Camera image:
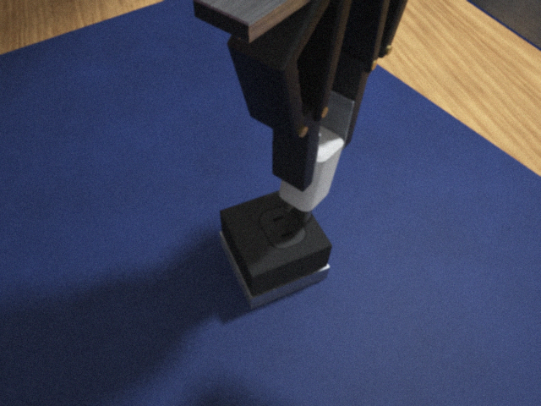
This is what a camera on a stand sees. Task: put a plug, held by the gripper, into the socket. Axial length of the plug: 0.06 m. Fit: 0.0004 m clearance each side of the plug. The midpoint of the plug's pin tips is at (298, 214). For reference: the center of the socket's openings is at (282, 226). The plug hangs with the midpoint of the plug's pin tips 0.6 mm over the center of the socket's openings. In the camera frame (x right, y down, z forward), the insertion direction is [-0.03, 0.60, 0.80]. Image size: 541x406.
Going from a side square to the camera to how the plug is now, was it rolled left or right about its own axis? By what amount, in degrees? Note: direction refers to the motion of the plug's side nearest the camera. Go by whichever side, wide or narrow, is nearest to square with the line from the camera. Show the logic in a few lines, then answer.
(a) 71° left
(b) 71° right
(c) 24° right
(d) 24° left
Across its lower end, its midline runs from (289, 208) to (307, 220)
Square to the camera, that would run from (287, 211) to (309, 217)
So it's rolled about 24° left
Answer: d
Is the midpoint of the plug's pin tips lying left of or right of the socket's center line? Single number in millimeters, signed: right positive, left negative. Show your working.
Lower end at (298, 214), socket at (282, 226)
Gap along the axis ≈ 0.6 mm
Pushed straight in, it lands at (298, 215)
Its miss has a component of 14.5 px right
Scale that way ≈ 1.62 px/mm
Offset = 14.5 / 1.62 = 9.0 mm
Answer: 9.0
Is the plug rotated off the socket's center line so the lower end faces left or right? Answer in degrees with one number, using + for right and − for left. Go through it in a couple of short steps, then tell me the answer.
Lower end at (298, 214)
10 mm back along its center line: (301, 203)
If it were straight, that would be at (299, 204)
The difference has a component of 1.4 px right
At about 1.65 px/mm, that's 1.4 / 1.65 = 0.8 mm
Its top leans asin(0.8 / 10) = 5° that way, so its lower end points left
Answer: -5
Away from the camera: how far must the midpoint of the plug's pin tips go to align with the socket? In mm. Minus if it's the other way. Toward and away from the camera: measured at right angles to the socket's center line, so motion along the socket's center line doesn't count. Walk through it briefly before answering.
Lower end at (298, 214), socket at (282, 226)
Gap along the axis ≈ 0.6 mm
Pushed straight in, it lands at (298, 215)
Its miss has a component of 13.2 px farther from the camera
Scale that way ≈ 1.32 px/mm
Offset = 13.2 / 1.32 = 10.0 mm
Answer: -10.0
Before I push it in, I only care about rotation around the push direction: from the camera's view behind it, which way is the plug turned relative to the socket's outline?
Counterclockwise
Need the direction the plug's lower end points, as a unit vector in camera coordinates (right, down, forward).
[-0.12, 0.67, 0.73]
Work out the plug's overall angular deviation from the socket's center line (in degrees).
8°
